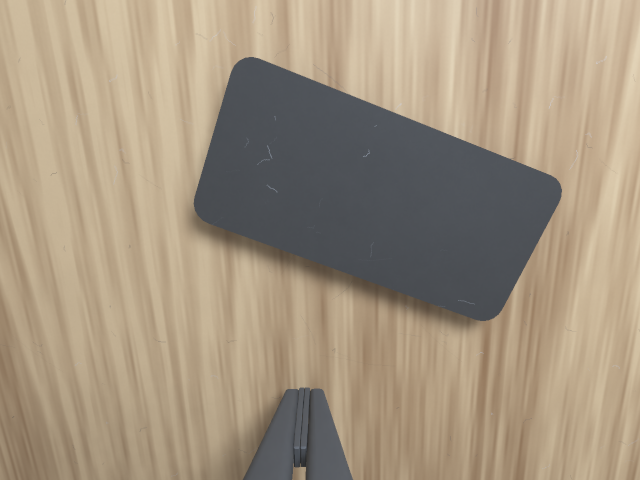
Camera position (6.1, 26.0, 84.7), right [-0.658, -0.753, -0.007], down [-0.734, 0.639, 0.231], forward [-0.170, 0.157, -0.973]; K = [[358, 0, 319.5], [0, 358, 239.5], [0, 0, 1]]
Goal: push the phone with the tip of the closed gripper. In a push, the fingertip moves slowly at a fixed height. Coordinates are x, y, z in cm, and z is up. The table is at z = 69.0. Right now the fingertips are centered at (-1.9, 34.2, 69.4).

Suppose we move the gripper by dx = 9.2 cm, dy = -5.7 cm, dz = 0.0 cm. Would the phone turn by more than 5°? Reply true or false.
true

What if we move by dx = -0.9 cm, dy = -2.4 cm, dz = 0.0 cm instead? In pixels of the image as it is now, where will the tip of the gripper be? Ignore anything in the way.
(354, 380)

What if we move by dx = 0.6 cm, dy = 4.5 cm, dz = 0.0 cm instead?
(229, 438)

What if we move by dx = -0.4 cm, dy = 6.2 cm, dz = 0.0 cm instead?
(220, 470)
